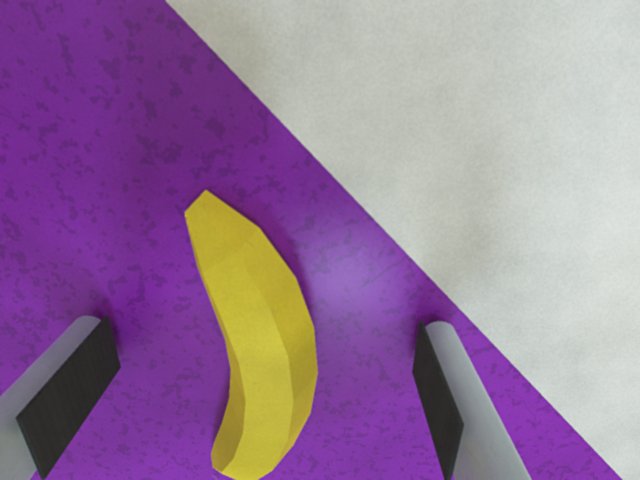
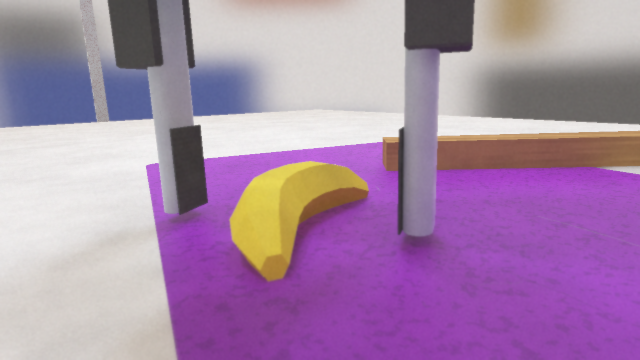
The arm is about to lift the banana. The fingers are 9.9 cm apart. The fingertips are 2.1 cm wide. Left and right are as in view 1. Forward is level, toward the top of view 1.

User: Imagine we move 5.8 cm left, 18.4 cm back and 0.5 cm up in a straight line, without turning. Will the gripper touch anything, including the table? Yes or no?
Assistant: Yes
